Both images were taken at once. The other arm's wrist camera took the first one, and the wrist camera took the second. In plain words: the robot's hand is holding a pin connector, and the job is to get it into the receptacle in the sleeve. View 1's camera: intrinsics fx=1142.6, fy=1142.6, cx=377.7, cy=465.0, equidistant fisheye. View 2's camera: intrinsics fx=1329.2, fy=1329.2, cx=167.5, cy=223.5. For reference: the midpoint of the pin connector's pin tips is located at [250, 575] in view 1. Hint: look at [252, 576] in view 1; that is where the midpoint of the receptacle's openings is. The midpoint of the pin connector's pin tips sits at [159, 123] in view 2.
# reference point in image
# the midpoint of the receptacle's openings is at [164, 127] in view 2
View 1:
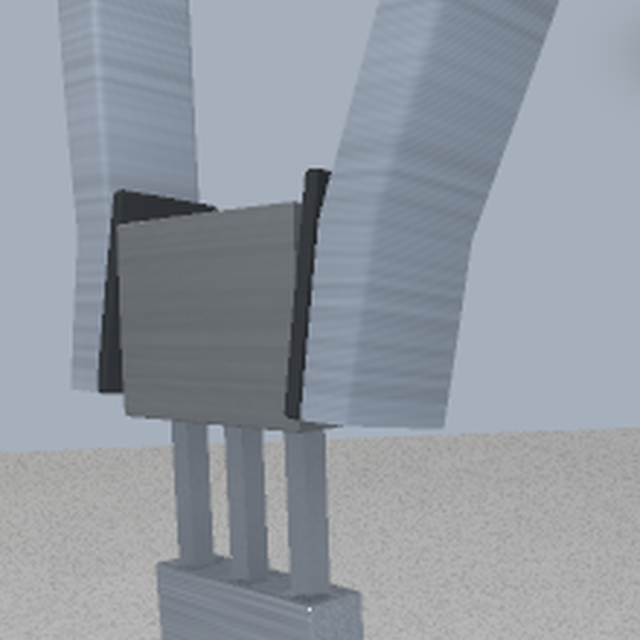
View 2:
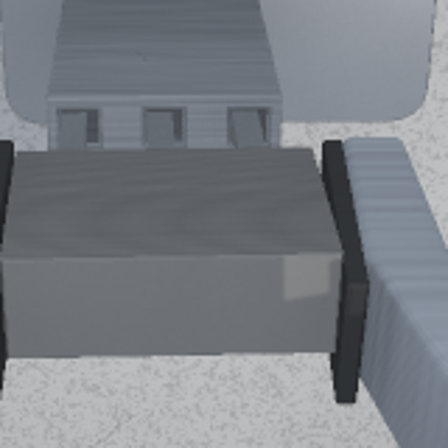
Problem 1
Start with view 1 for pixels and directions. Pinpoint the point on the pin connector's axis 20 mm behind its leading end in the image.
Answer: [243, 428]

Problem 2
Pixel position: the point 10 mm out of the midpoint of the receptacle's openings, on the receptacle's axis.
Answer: [247, 505]

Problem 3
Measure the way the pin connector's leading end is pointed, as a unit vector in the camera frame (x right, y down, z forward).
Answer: [0.03, 0.99, 0.15]

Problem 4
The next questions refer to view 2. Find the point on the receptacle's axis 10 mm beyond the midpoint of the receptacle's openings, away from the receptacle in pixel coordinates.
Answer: [165, 157]

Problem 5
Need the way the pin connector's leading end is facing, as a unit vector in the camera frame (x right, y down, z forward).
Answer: [-0.04, -0.49, 0.87]

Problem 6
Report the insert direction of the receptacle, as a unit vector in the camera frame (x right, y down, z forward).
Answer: [-0.02, -0.46, 0.89]

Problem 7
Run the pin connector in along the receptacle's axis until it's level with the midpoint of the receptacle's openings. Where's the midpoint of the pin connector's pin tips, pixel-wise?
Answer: [159, 121]

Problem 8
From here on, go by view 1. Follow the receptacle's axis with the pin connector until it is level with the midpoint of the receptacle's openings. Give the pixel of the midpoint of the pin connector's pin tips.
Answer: [250, 579]

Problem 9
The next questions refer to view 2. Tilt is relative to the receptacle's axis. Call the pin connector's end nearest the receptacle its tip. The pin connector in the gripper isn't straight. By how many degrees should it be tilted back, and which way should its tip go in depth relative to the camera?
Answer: 2°, tip away from the camera

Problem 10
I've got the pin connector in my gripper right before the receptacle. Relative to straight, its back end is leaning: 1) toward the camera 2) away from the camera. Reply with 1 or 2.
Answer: 2

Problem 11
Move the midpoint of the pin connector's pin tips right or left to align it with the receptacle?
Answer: Right

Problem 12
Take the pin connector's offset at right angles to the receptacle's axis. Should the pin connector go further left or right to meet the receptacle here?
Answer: right

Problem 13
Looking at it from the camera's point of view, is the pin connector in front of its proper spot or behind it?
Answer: front

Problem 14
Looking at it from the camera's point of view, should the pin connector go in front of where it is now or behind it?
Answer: behind

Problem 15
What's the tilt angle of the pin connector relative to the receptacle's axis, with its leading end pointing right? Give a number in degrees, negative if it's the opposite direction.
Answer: -1
